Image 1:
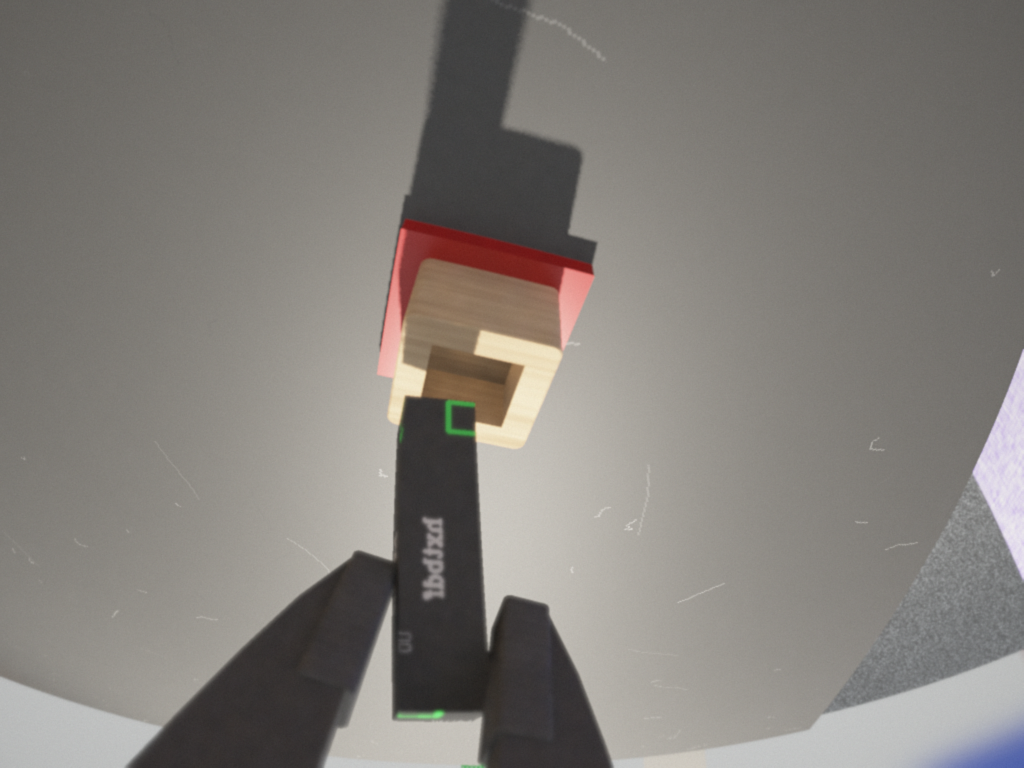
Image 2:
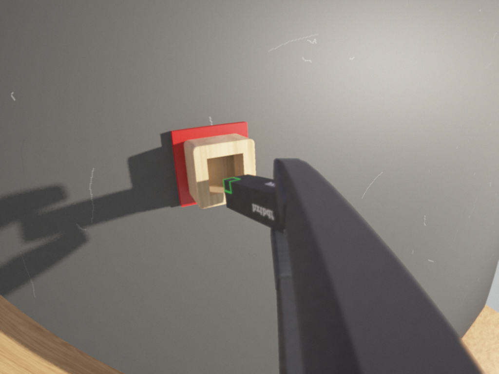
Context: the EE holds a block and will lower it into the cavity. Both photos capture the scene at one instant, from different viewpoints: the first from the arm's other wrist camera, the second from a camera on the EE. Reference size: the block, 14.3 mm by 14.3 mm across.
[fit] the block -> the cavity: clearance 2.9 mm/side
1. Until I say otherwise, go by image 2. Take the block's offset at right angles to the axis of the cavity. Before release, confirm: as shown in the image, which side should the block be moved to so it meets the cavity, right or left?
Left
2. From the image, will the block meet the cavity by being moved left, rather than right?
Yes
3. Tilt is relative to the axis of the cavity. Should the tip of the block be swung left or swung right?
It should be swung right.
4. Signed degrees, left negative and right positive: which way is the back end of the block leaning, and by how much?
+6°
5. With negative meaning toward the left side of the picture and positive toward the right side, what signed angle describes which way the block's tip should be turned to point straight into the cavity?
+6°
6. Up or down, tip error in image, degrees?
Down 8°
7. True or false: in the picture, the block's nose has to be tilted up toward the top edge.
True
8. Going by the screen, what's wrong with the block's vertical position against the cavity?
It's low
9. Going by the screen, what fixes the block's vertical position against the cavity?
Bring it higher
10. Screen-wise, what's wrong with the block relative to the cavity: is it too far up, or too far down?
It's too far down on the screen.
